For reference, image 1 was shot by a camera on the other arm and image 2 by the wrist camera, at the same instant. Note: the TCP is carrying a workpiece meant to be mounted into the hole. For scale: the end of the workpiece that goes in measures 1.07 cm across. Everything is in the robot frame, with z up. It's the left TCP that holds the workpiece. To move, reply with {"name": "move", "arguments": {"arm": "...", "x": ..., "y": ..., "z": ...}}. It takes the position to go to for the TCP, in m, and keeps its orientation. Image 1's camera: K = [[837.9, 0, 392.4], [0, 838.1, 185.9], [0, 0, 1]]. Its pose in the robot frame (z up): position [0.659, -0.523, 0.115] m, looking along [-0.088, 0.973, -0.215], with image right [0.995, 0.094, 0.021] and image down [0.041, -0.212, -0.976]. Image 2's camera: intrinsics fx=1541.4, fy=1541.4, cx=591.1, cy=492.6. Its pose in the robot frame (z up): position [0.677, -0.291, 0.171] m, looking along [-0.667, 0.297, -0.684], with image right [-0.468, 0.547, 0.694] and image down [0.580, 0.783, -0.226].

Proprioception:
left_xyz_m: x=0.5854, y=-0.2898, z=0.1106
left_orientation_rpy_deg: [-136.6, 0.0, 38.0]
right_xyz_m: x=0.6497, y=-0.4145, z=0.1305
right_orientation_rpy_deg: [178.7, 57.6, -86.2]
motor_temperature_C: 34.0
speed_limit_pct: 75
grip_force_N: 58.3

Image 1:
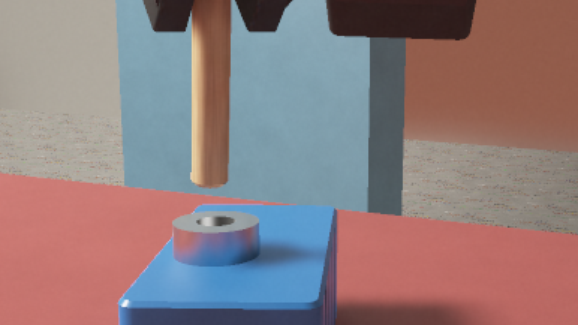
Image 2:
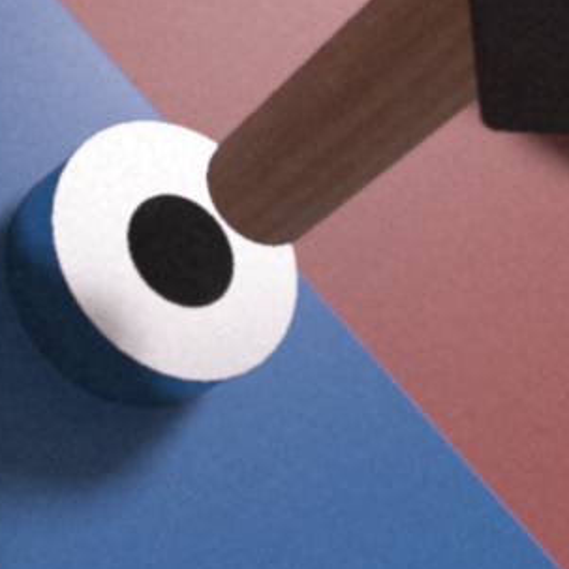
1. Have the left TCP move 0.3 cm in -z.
{"name": "move", "arguments": {"arm": "left", "x": 0.5854, "y": -0.2898, "z": 0.1076}}
